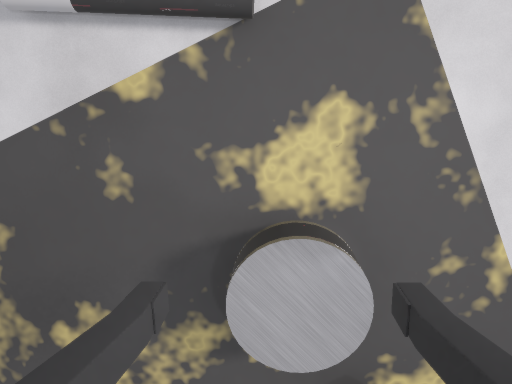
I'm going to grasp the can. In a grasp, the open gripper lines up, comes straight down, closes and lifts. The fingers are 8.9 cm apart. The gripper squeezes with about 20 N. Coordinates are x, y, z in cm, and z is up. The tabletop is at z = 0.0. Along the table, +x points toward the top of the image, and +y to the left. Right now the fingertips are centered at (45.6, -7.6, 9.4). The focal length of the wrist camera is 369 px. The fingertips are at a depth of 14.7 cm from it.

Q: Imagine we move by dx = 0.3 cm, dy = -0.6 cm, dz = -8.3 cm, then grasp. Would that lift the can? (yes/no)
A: no

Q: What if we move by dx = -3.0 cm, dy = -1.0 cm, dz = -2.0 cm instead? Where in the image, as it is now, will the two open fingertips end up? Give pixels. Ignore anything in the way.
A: (204, 333) and (395, 335)

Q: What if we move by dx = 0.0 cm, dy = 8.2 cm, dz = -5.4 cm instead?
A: (52, 245) and (209, 244)

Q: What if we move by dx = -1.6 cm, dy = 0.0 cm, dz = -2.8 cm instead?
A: (186, 299) and (371, 300)

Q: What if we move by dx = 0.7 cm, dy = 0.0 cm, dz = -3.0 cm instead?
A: (185, 252) and (373, 252)

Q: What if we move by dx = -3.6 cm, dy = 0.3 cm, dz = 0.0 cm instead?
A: (165, 374) and (377, 377)

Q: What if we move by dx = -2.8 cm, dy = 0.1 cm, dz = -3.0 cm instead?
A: (185, 318) and (365, 320)

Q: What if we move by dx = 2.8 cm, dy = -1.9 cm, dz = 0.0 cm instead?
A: (214, 231) and (450, 230)
